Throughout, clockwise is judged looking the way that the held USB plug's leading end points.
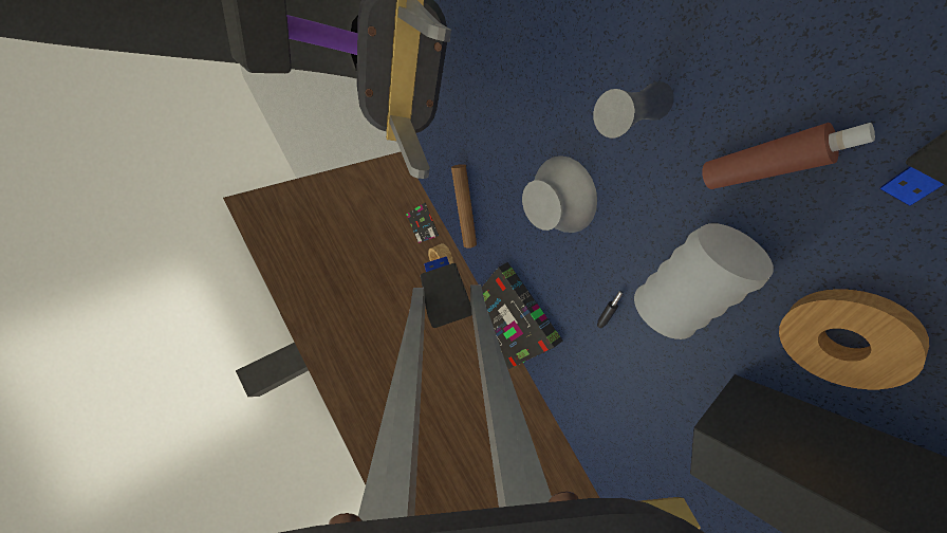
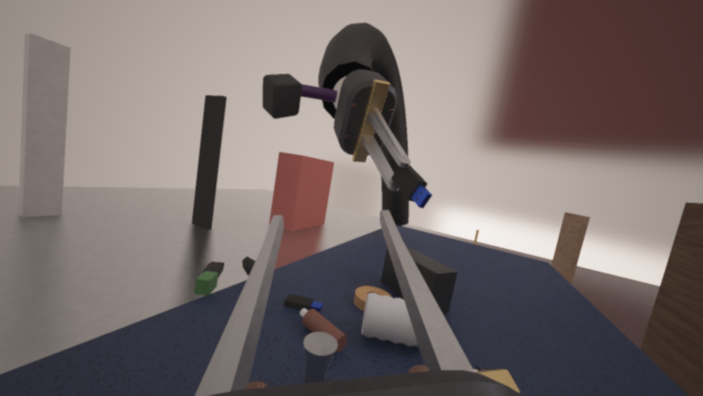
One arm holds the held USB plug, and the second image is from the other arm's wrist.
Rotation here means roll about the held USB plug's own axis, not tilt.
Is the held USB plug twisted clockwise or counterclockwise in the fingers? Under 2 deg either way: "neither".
Counterclockwise

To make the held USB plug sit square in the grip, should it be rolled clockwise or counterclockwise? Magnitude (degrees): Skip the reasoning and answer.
Clockwise, 14 deg

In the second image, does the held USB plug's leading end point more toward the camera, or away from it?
Toward
